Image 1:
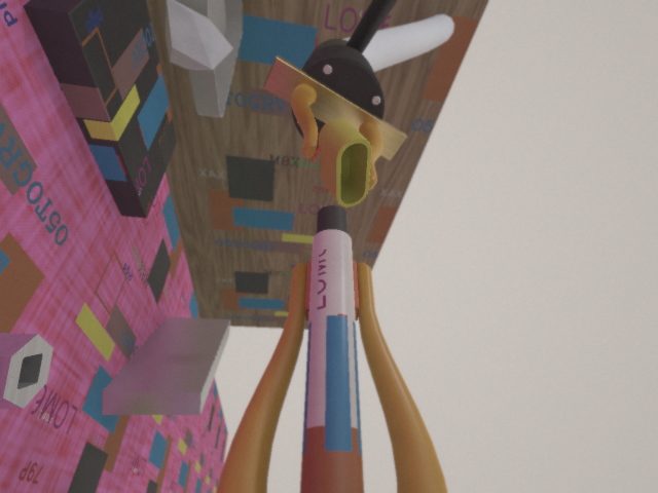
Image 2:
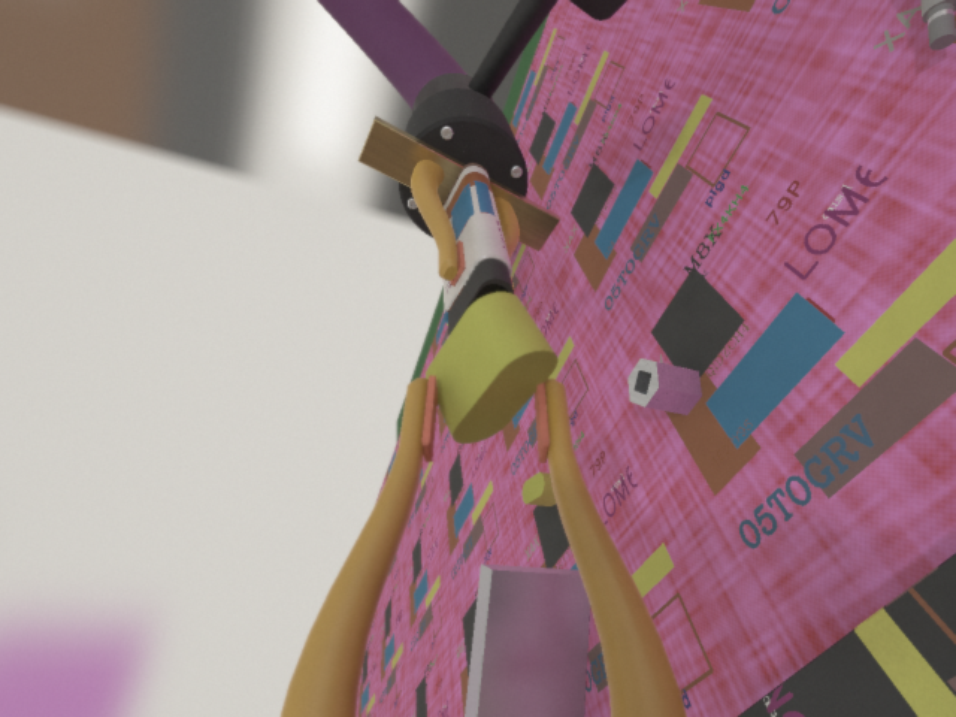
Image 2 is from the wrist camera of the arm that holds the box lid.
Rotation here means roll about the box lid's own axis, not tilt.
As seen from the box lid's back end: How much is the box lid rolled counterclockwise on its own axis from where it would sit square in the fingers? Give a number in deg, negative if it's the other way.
-33.4
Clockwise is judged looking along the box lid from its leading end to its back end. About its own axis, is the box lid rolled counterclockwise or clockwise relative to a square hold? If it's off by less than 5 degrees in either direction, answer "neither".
counterclockwise
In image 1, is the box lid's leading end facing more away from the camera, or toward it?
toward
